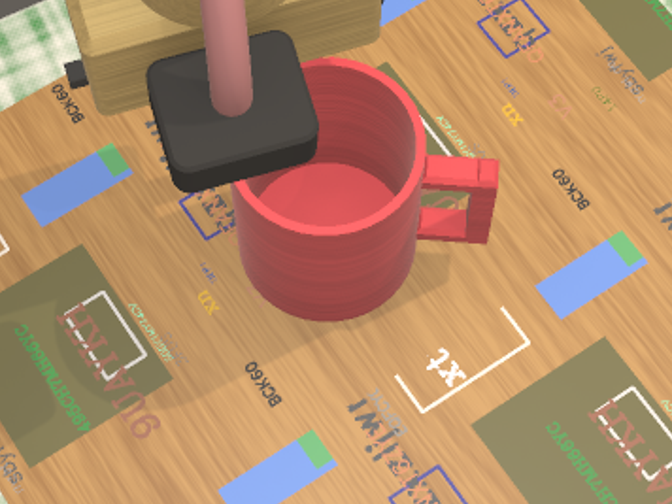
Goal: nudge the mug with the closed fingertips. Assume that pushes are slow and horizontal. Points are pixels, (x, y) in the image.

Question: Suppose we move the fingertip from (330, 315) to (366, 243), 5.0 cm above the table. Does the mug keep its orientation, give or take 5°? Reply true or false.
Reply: false
